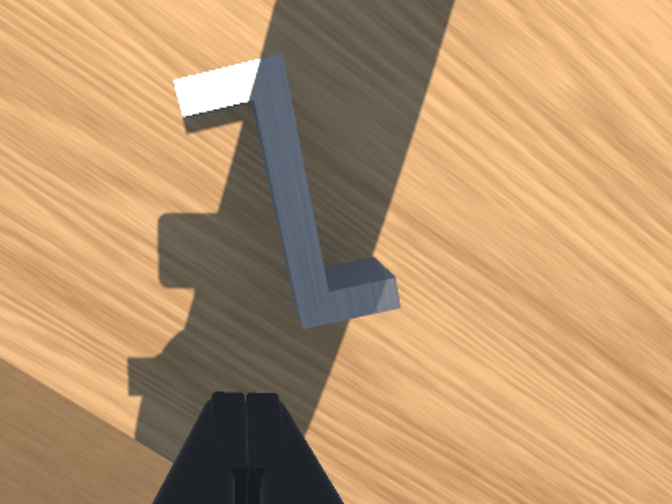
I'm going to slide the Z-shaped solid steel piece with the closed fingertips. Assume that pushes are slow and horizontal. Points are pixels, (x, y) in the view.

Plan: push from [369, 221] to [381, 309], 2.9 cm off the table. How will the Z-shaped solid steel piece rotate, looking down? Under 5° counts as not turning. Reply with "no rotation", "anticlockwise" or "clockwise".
clockwise
